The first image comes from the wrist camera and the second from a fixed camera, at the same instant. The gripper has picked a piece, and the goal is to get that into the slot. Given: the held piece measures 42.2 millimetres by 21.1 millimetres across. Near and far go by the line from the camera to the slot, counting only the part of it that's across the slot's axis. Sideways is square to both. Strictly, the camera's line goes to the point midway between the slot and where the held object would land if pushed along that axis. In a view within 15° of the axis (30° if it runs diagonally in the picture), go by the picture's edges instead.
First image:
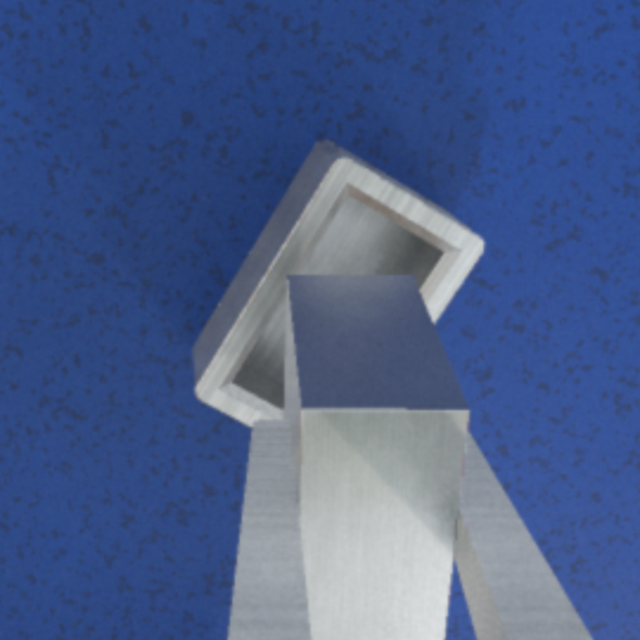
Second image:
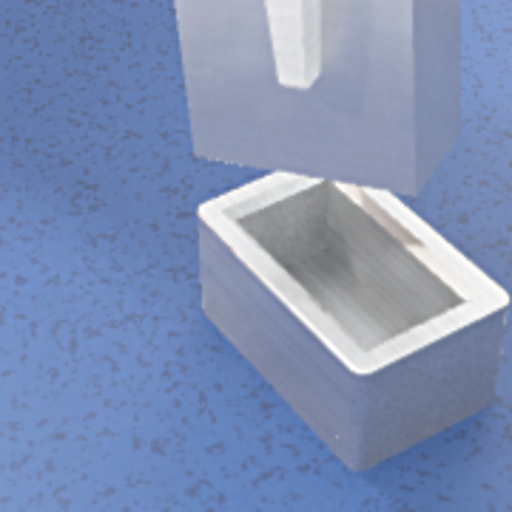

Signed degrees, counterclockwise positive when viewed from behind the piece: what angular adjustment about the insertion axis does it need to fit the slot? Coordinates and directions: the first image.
-31
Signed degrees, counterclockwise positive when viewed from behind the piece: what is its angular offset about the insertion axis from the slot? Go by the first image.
+31
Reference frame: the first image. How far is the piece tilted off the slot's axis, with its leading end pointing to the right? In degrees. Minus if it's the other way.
+6
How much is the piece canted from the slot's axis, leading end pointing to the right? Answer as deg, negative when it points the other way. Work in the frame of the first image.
+6
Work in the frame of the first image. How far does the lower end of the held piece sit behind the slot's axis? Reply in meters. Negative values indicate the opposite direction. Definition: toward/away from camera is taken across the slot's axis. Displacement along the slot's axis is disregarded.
+0.0041
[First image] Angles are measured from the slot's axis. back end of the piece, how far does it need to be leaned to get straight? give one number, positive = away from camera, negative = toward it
-4°
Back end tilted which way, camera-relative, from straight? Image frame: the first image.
Away from the camera.
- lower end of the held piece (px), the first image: (344, 387)
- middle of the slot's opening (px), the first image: (337, 321)
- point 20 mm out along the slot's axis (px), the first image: (354, 354)
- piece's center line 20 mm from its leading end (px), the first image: (355, 443)
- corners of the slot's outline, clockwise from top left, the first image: (349, 196), (447, 254), (325, 436), (231, 386)
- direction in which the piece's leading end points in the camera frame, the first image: [0.03, -0.43, 0.90]
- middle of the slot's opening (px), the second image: (347, 251)
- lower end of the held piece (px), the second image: (326, 145)
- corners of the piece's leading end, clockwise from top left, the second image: (246, 99), (460, 134), (415, 197), (194, 157)
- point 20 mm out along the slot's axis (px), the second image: (350, 166)
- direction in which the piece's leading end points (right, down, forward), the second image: [0.13, 0.75, 0.65]
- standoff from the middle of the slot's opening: 0.0216 m
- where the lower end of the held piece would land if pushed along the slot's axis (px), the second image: (324, 237)
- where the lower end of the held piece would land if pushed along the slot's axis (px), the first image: (326, 348)
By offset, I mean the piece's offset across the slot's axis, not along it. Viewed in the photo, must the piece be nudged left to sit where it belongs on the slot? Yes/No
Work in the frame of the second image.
No
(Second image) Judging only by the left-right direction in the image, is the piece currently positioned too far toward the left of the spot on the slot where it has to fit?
Yes
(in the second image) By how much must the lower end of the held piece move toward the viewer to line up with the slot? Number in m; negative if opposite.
+0.0039
